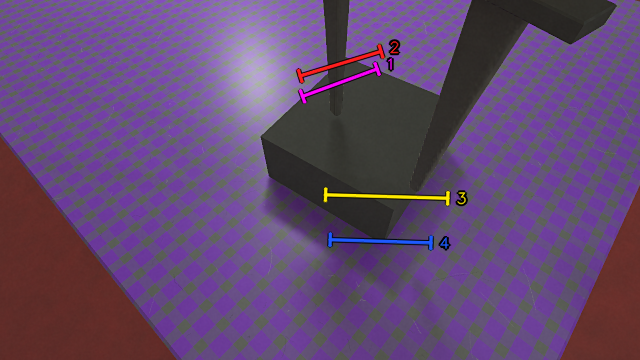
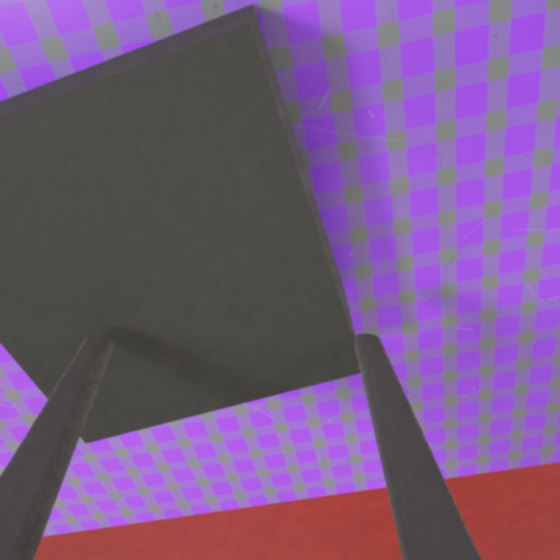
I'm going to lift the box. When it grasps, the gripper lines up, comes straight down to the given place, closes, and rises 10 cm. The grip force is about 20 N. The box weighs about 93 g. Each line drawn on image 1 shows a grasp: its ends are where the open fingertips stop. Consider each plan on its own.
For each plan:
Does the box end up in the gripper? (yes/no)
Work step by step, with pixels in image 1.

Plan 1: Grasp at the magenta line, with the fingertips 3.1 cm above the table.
Open fingertips: (302, 96) and (377, 69)
Way in: clear.
The fingers overlap it by 1.1 cm from their tips.
They meet a corner or a slope.
That's too steep for friction to hold.
Answer: no

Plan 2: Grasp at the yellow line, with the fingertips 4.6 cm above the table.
Open fingertips: (325, 194) and (447, 198)
Way in: clear.
Between the pads: nothing. They close 0.4 cm short of it.
Answer: no
